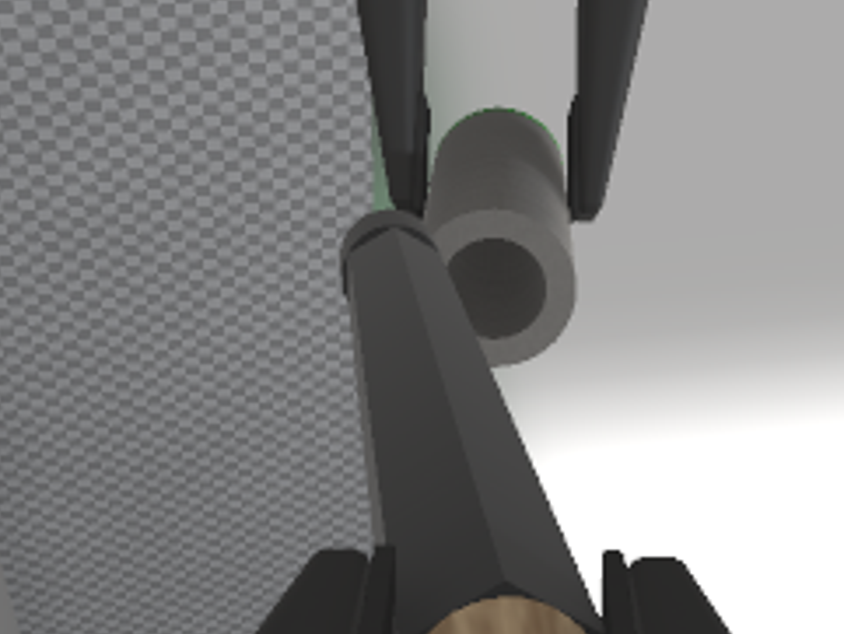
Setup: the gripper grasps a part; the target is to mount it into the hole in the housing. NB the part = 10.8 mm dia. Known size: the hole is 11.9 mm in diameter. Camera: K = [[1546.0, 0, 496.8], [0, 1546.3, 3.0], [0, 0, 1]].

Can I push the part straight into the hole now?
No. Swing the part's rear end 6.3° left and 9.2° away from the camera, pivoting on its leading end. Move the part 12.2 mm right and 2.6 mm away from the camera. Then guide it straight in.
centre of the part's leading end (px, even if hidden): (388, 255)
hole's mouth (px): (493, 288)
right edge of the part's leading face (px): (426, 260)
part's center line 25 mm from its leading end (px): (400, 305)
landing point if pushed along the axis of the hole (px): (389, 251)
